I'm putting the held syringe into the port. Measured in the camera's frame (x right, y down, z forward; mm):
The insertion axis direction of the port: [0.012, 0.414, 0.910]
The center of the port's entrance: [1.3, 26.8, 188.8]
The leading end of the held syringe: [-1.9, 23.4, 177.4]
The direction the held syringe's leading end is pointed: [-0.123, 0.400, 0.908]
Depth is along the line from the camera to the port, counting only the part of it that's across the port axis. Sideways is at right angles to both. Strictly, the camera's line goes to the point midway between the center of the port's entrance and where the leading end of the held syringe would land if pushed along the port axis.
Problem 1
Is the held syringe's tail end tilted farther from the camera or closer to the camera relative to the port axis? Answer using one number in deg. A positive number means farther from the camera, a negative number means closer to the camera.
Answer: -1.1

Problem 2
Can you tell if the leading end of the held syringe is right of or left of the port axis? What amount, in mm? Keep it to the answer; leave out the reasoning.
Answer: Left, 3.1 mm

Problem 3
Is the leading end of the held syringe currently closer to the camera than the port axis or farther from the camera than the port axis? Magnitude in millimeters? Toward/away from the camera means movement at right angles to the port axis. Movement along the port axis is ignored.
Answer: Closer, 1.5 mm

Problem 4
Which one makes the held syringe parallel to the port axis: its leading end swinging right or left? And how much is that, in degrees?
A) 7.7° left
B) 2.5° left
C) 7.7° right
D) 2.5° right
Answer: C
